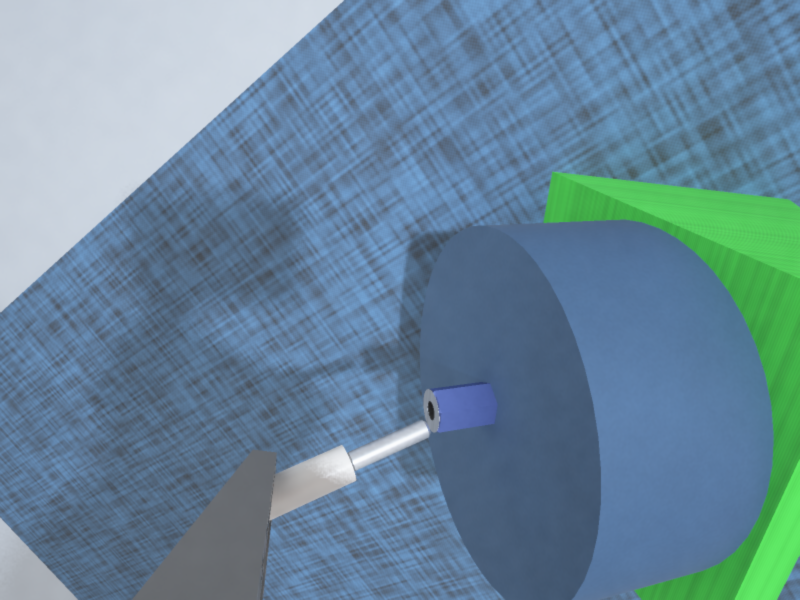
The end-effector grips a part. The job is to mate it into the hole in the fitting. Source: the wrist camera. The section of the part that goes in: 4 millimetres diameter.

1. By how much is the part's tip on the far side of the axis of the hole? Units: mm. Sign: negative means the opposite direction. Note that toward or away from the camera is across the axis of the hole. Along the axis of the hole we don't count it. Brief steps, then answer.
Tip at (427, 427), hole at (431, 410)
Gap along the axis ≈ 3.3 mm
Pushed straight in, it lands at (441, 425)
Its miss has a component of 8.2 px nearer to the camera
Scale that way ≈ 1.55 px/mm
Offset = 8.2 / 1.55 = 5.3 mm
Final answer: -5.3
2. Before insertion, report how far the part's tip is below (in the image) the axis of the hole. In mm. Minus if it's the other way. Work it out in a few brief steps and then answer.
Tip at (427, 427), hole at (431, 410)
Gap along the axis ≈ 3.3 mm
Pushed straight in, it lands at (441, 425)
Its miss has a component of 15.9 px toward the bottom of the picture
Scale that way ≈ 4.68 px/mm
Offset = 15.9 / 4.68 = 3.4 mm
Final answer: 3.4
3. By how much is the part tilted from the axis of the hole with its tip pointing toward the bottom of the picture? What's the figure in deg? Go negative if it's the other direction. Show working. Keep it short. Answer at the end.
Tip at (427, 427)
30 mm back along its center line: (292, 488)
If it were straight, that would be at (283, 449)
The difference has a component of 39.7 px toward the bottom of the picture
At about 5.28 px/mm, that's 39.7 / 5.28 = 7.5 mm
Its back end leans asin(7.5 / 30) = 14° that way, so its tip points toward the top of the picture
Final answer: -14
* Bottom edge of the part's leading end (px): (429, 433)
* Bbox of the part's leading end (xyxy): [424, 421, 430, 433]
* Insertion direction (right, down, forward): [0.95, -0.08, 0.30]
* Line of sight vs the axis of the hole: 71°
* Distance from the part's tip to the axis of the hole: 6.3 mm
